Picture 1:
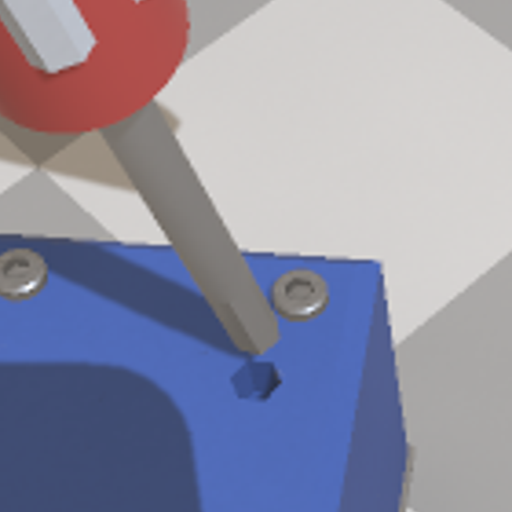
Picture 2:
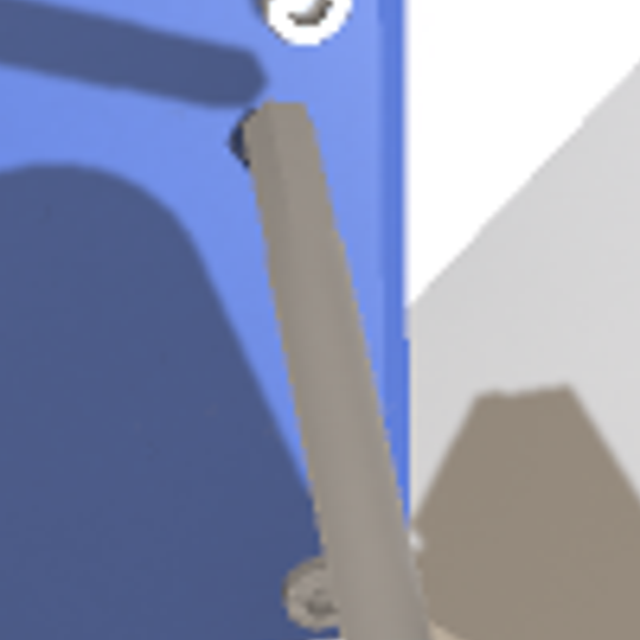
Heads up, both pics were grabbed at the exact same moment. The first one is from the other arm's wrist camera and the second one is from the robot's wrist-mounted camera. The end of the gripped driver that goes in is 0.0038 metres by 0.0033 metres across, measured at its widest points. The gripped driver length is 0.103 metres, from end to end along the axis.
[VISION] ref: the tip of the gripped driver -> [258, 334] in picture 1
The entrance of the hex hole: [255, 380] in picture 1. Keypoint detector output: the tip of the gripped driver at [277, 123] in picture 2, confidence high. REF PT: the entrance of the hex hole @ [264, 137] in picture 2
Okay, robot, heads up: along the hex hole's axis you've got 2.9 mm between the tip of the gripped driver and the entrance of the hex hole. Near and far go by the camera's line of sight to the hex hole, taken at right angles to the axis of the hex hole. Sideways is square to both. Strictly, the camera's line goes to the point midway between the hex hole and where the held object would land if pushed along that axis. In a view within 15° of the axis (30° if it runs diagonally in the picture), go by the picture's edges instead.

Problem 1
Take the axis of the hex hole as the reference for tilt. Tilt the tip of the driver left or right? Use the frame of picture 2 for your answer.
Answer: Left

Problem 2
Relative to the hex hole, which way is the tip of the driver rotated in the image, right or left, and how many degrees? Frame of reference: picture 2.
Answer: Right, 7.0 degrees

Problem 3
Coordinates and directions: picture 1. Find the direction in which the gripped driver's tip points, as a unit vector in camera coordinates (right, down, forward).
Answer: [0.07, 0.38, 0.92]

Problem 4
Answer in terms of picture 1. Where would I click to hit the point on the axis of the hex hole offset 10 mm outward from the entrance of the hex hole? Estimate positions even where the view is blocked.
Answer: [236, 307]

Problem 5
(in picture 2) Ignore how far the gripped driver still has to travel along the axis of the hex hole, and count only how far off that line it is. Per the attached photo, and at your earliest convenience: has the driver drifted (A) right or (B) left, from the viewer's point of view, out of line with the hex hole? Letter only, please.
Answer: A

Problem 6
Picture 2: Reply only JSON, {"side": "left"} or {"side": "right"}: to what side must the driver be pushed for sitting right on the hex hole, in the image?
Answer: {"side": "left"}

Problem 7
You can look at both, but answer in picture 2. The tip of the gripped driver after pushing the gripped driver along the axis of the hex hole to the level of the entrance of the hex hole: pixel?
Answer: [265, 97]

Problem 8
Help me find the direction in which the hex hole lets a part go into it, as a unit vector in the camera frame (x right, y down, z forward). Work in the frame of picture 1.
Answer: [-0.02, 0.54, 0.84]

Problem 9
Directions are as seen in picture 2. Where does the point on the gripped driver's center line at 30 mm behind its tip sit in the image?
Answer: [367, 549]

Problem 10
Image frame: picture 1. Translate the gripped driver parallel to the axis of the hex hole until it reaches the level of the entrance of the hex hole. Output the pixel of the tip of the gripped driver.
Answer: [263, 354]

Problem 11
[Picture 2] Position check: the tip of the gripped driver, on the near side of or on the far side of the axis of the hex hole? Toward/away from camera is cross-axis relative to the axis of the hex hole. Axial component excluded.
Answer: near side

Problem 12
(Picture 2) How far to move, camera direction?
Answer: 2 mm away from the camera.

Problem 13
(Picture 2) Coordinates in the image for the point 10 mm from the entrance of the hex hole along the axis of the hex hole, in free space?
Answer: [305, 234]

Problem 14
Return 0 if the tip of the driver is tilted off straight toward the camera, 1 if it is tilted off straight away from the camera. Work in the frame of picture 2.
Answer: 0

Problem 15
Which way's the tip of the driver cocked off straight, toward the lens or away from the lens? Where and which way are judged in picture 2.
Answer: Toward

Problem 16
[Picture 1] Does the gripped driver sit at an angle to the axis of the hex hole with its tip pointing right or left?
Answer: right
